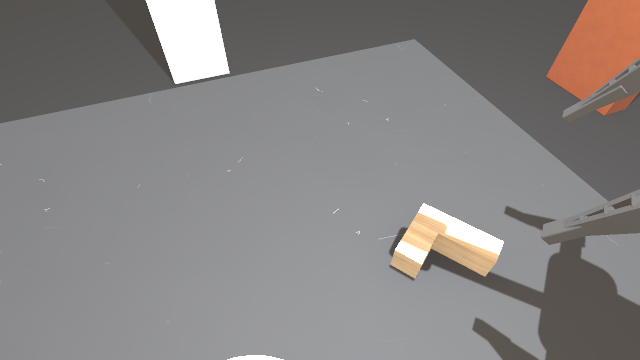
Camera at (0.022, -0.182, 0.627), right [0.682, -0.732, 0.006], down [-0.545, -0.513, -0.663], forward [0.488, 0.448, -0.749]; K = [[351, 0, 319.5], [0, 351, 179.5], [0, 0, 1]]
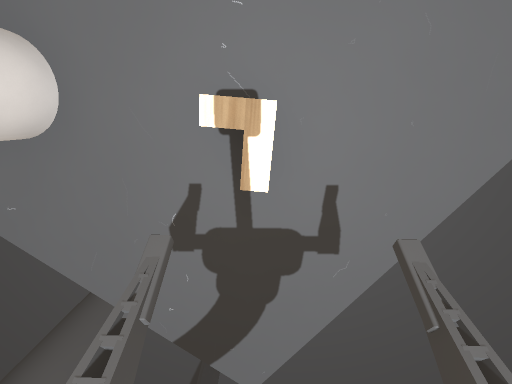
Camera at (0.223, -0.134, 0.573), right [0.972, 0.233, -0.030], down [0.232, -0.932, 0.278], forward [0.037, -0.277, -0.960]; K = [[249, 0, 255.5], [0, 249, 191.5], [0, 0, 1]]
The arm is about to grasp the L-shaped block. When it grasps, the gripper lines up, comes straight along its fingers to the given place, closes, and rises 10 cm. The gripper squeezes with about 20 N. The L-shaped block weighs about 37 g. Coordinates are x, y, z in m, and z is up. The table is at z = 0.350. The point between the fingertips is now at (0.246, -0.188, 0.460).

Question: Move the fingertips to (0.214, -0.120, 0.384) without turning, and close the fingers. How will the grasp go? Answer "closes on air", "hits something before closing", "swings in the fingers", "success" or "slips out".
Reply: closes on air

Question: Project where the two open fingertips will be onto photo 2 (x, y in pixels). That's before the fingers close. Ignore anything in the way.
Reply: (179, 95) and (334, 95)

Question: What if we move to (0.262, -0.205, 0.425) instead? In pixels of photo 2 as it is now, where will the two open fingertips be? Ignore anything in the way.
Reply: (210, 242) and (379, 245)

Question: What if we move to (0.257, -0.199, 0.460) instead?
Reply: (191, 261) and (406, 265)

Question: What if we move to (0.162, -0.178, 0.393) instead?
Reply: (94, 158) and (243, 160)

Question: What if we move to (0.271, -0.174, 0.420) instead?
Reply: (235, 199) and (408, 201)
